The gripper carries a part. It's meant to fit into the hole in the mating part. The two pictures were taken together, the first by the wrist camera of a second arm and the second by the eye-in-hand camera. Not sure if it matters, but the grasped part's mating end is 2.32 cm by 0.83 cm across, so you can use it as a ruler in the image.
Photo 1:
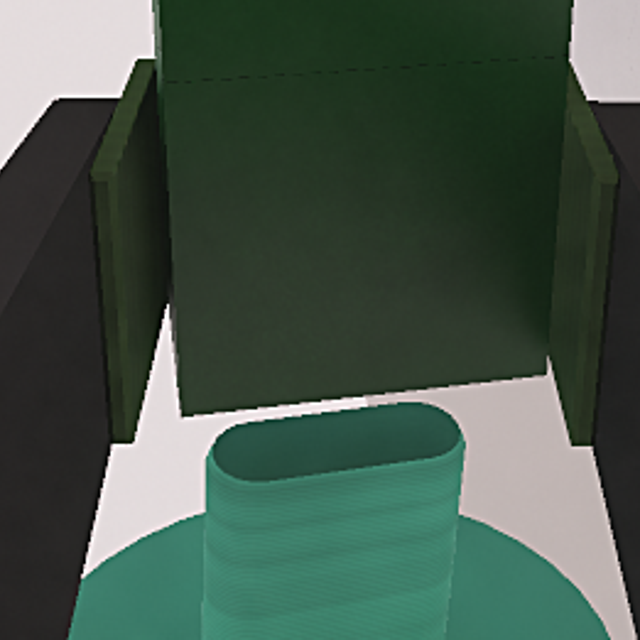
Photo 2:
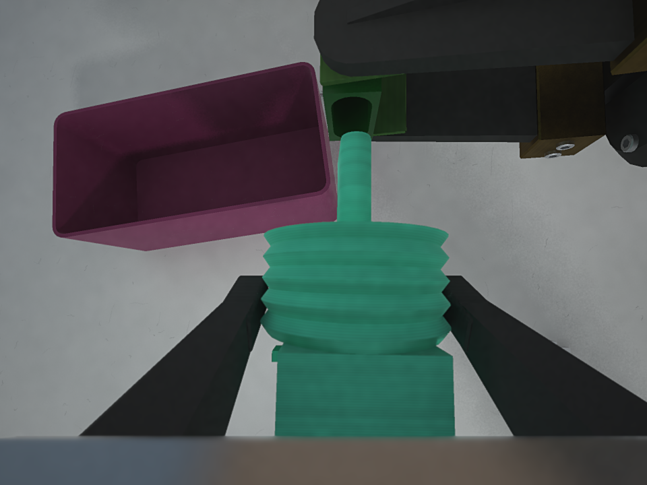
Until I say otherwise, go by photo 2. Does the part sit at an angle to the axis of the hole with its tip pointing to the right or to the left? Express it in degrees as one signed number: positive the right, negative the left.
0.7
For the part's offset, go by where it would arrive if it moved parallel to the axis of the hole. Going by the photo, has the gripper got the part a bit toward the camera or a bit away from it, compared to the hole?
A bit toward the camera, 1 mm.
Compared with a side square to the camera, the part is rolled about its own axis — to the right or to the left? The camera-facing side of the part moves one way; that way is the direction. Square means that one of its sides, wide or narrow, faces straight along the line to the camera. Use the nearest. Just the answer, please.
Right
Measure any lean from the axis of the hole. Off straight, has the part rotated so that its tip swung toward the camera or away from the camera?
Away from the camera
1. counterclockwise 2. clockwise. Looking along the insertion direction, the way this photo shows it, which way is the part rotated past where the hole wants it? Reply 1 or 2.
2
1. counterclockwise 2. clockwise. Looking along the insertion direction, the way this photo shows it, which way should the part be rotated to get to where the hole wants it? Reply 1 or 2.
1
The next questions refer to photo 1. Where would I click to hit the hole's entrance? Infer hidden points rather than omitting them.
[350, 343]
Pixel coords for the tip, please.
[338, 439]
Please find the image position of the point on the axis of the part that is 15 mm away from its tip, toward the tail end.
[330, 575]
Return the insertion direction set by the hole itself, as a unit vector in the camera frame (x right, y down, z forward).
[0.00, -0.93, -0.36]
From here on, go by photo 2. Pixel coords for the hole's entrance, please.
[351, 120]
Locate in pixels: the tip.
[353, 149]
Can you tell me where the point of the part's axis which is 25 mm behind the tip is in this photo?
[352, 233]
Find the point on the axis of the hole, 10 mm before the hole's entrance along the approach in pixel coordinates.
[351, 153]
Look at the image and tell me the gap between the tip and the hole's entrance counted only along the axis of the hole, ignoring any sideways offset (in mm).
9 mm
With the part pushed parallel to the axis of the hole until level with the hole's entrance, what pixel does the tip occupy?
[353, 118]
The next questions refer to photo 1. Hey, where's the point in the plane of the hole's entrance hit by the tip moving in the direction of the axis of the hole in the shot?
[338, 348]
